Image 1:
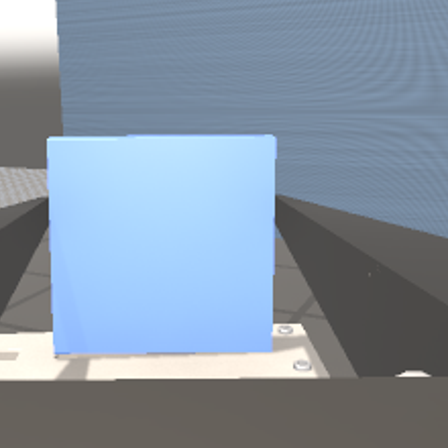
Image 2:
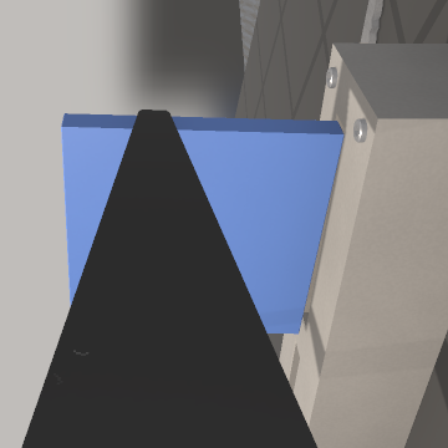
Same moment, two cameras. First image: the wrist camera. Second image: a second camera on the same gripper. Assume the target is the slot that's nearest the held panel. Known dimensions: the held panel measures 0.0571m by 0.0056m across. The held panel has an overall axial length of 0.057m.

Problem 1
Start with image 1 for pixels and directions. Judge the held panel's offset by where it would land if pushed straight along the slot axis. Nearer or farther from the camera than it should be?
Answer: nearer
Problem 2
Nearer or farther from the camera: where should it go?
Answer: farther
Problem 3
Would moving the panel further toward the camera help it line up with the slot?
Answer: No
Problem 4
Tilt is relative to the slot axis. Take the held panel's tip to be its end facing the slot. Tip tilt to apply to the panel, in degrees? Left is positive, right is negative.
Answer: -2°
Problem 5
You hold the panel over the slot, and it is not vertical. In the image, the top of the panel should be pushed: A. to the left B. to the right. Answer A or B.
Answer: A
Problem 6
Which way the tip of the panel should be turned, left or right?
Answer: It should be turned to the right.
